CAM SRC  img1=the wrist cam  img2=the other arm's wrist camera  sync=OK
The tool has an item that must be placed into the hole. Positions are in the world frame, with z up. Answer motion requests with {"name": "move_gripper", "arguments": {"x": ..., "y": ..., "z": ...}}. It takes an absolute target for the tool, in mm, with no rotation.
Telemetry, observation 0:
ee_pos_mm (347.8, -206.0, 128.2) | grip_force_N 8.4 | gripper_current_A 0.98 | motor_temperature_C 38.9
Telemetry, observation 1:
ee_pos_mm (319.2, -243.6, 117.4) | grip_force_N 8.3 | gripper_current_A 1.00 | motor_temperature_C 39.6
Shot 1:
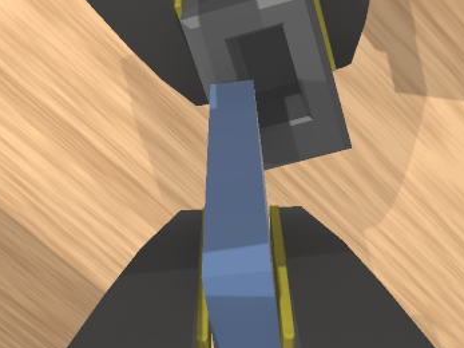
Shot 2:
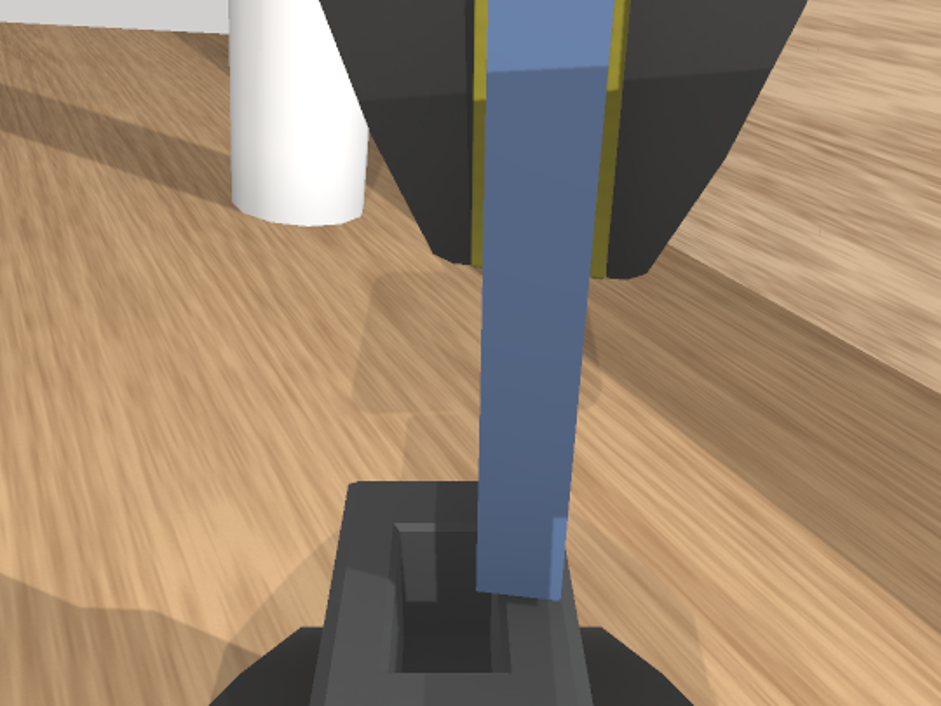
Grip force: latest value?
8.3 N
